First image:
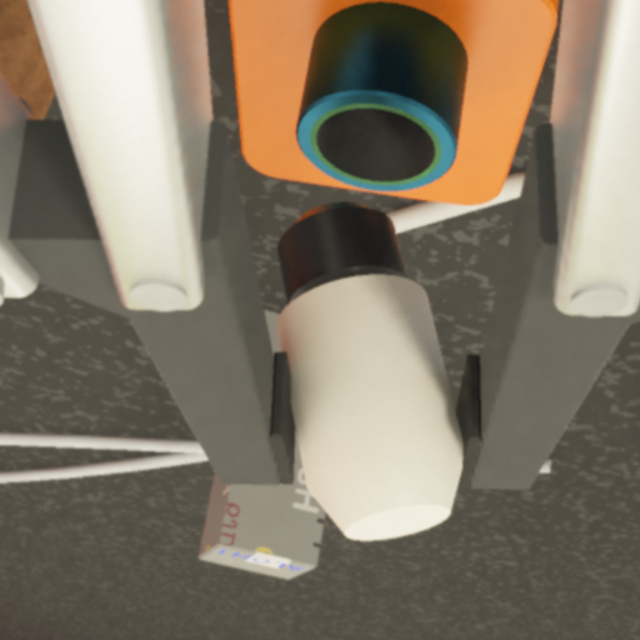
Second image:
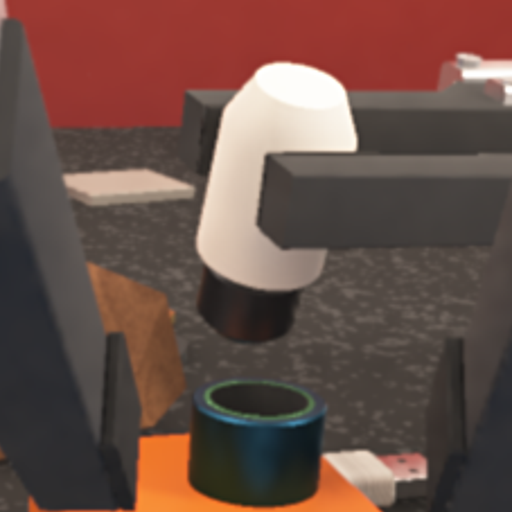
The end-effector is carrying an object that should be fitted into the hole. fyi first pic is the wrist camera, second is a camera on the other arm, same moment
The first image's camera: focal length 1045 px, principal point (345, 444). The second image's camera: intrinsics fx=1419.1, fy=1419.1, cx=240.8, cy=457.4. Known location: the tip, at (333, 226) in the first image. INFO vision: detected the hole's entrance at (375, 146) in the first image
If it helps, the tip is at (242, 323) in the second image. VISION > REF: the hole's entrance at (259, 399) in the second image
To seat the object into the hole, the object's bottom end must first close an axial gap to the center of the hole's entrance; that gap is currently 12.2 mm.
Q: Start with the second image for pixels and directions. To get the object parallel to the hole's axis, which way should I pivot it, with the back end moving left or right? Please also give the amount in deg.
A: 8° left
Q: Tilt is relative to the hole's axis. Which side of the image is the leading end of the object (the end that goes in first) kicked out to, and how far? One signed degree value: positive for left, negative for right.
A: 8°
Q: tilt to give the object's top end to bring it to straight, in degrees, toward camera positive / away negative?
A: -18°
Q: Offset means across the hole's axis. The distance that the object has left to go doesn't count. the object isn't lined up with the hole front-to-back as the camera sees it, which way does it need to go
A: forward, toward the camera
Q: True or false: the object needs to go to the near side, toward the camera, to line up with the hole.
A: True
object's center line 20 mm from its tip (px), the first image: (361, 354)
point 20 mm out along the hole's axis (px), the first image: (355, 271)
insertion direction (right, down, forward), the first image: [0.15, -0.93, 0.33]
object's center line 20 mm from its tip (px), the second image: (267, 221)
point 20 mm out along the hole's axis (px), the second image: (268, 284)
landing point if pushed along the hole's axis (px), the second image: (237, 391)
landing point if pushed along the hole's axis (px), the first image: (345, 152)
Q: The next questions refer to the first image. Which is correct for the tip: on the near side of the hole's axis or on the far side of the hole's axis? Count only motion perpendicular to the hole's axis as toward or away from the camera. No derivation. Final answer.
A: far side
